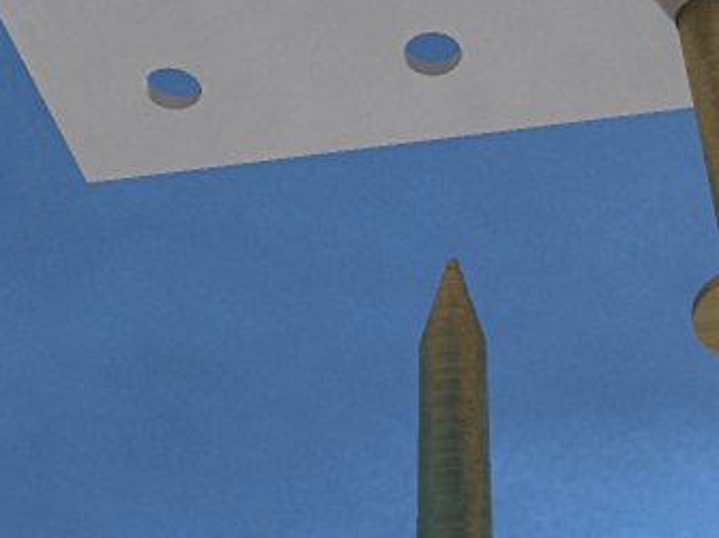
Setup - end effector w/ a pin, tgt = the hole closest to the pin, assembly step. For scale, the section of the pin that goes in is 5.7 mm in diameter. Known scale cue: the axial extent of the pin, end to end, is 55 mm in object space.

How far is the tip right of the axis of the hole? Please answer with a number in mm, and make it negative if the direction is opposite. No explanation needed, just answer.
1.9
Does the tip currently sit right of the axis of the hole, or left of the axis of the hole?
Right
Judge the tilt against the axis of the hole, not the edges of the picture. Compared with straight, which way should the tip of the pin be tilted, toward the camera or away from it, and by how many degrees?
Away from the camera, 4°
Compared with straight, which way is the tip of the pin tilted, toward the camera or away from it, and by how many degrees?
Toward the camera, 4°
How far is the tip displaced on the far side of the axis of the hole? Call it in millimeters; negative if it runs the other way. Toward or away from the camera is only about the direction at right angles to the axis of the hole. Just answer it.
0.7
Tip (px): [452, 260]
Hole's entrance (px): [432, 54]
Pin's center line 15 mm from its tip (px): [453, 417]
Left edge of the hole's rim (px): [403, 54]
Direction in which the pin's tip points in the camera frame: [0.00, -0.71, 0.71]
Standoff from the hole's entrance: 26.0 mm
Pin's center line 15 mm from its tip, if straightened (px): [453, 410]
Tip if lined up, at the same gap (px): [430, 255]
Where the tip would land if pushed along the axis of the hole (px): [451, 59]
